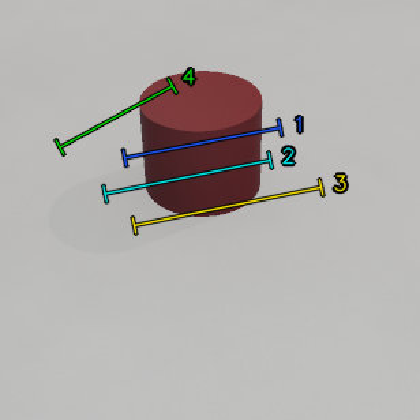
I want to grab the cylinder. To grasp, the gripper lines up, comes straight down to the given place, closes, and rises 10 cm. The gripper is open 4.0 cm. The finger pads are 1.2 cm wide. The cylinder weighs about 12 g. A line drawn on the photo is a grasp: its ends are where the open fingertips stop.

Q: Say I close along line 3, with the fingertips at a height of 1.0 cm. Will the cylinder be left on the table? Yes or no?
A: Yes
